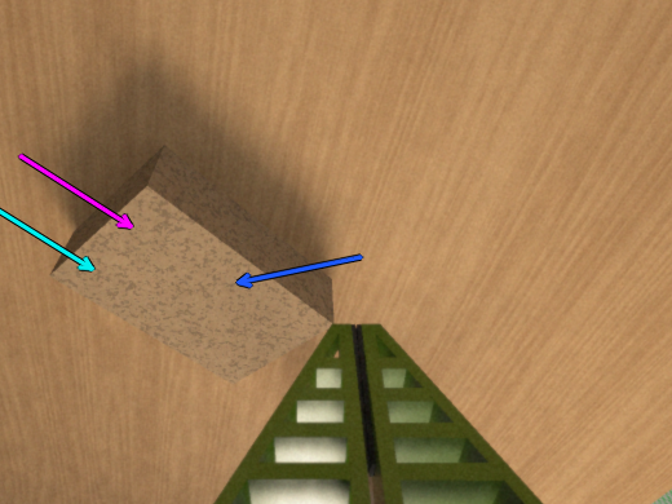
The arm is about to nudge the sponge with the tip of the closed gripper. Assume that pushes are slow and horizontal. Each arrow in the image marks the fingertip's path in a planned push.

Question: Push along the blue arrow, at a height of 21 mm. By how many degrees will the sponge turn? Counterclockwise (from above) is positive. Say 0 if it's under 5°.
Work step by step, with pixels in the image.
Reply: The push goes from [360, 257] to [238, 282].
In the image, it goes mostly left.
The center of mass is at [202, 277]. Projected to the push's height, it's at [199, 291].
The push's line passes through the center of mass.
Pushing left, through the center of mass, slides it with almost no turn.
Answer: 0
